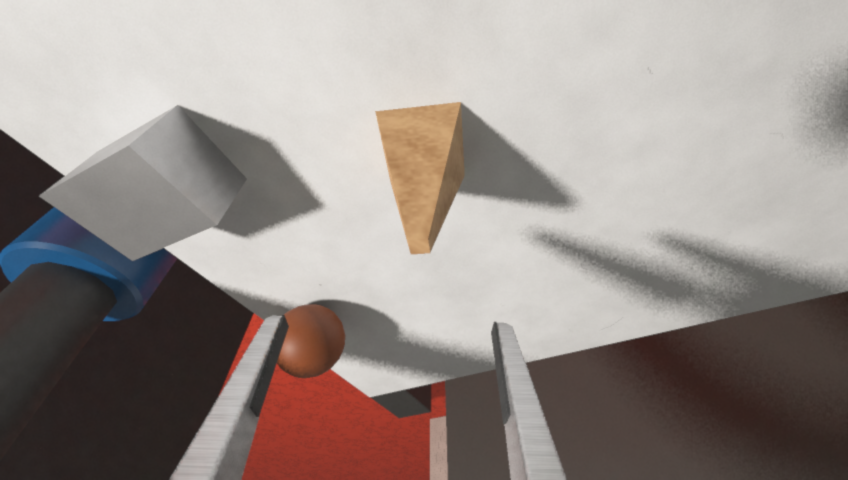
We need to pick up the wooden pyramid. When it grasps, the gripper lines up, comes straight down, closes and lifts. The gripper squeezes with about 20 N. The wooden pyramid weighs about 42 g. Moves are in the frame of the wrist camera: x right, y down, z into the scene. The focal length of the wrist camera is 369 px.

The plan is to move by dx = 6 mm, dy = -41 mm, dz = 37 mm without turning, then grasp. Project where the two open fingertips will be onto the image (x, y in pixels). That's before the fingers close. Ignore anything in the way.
[329, 215] and [490, 221]

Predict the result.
It's held firmly, and lifts cleanly.
